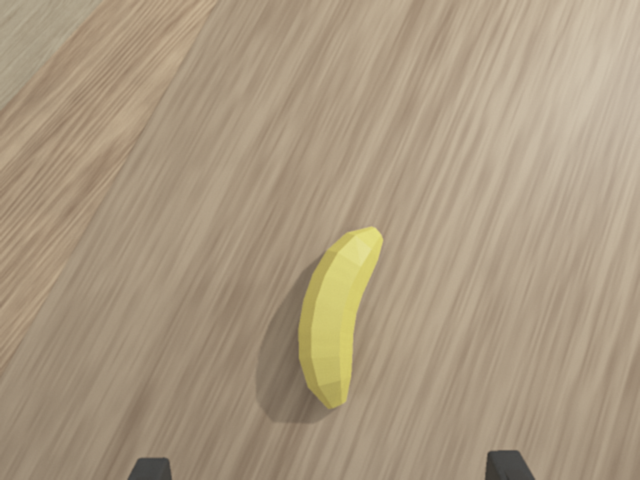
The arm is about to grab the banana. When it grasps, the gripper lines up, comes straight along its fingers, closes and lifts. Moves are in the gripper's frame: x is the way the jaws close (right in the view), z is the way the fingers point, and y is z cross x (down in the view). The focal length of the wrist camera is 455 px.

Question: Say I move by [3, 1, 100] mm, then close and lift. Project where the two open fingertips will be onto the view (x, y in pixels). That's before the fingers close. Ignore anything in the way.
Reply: [242, 321] and [421, 317]

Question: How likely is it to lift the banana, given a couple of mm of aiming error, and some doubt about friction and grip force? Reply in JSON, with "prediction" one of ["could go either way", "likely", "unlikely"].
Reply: {"prediction": "could go either way"}

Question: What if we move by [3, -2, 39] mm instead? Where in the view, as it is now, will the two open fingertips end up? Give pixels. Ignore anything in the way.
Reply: [214, 390] and [456, 384]

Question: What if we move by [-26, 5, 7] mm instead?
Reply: [98, 475] and [389, 469]

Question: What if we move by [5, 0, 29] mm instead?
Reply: [212, 411] and [468, 406]

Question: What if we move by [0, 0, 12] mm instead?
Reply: [184, 448] and [470, 442]

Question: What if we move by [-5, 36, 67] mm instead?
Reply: [217, 425] and [414, 421]

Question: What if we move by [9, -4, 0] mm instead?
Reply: [203, 467] and [517, 461]

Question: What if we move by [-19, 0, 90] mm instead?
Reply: [192, 329] and [378, 324]
